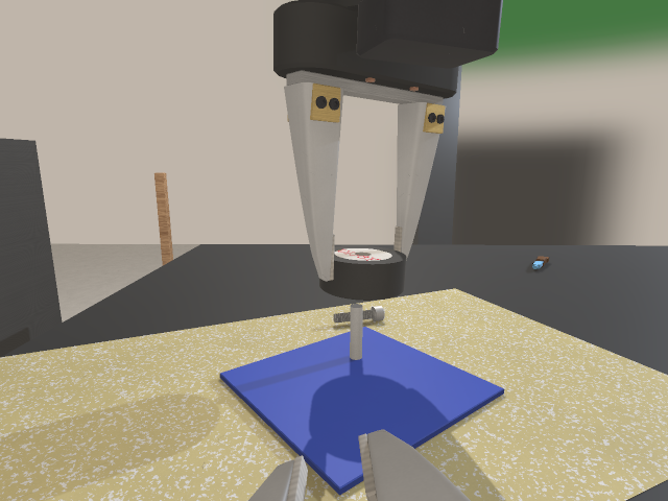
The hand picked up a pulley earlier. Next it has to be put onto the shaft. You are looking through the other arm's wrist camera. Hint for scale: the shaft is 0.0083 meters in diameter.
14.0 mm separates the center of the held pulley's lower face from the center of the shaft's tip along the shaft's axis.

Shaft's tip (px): (356, 305)
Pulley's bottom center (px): (361, 287)
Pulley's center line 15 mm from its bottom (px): (362, 264)
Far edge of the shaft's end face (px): (356, 303)
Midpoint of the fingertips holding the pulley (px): (365, 273)
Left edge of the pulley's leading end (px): (319, 285)
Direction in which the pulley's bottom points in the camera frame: [-0.03, 0.98, 0.21]
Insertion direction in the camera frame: [0.00, 0.98, 0.21]
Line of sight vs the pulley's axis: 73.2°
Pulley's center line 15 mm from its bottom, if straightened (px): (361, 264)
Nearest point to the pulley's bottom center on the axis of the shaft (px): (356, 285)
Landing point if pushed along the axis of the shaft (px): (361, 308)
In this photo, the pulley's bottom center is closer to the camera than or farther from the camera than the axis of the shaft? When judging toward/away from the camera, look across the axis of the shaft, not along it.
Closer
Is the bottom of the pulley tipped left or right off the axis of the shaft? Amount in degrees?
1.9° left
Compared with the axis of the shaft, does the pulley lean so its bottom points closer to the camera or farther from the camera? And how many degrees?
0.2° closer
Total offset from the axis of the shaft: 4.9 mm
